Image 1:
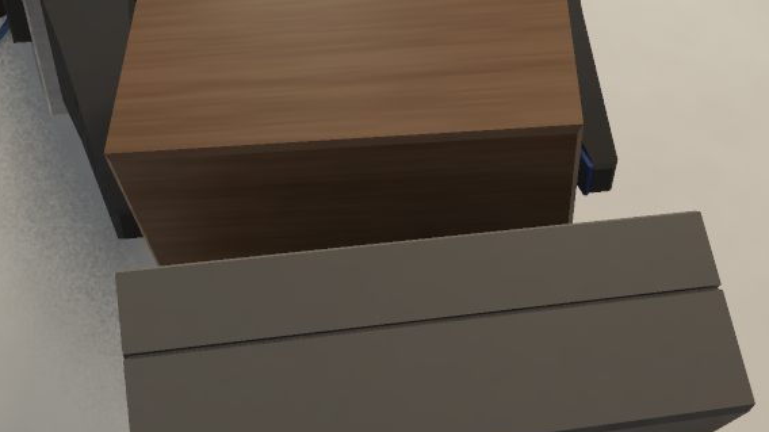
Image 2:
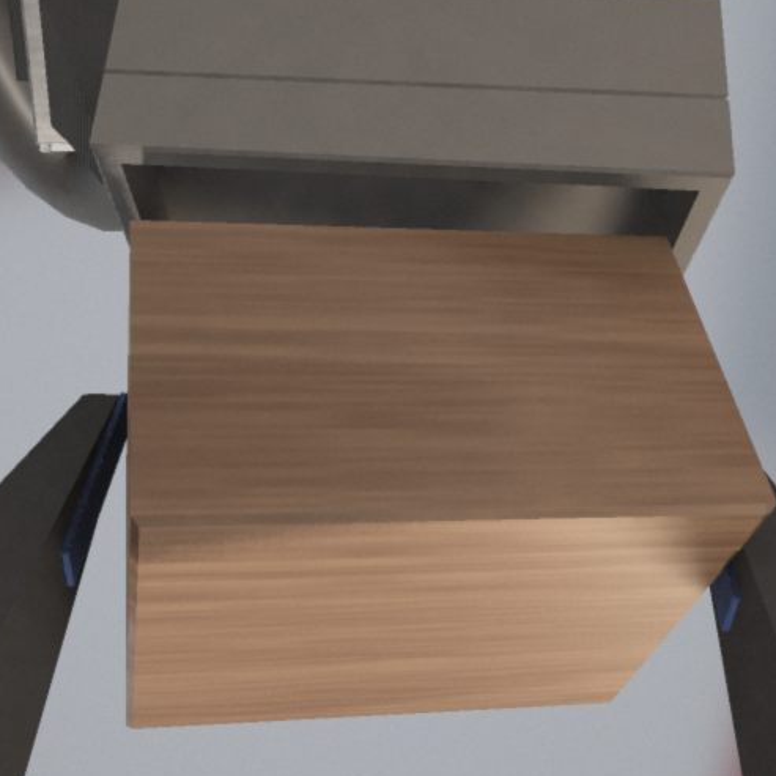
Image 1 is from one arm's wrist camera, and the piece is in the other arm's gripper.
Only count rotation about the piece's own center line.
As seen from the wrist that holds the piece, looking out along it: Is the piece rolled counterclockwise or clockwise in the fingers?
clockwise
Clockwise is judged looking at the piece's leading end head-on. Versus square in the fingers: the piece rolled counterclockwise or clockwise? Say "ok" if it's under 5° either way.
counterclockwise
